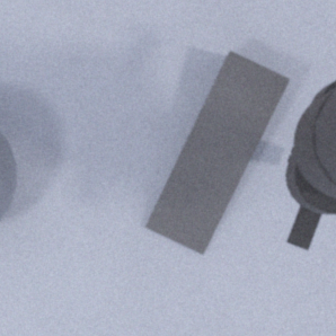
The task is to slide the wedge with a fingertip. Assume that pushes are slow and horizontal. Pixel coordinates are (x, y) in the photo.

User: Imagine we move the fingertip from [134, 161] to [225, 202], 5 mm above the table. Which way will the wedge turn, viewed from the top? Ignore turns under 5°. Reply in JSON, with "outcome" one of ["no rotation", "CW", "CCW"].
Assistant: {"outcome": "CCW"}
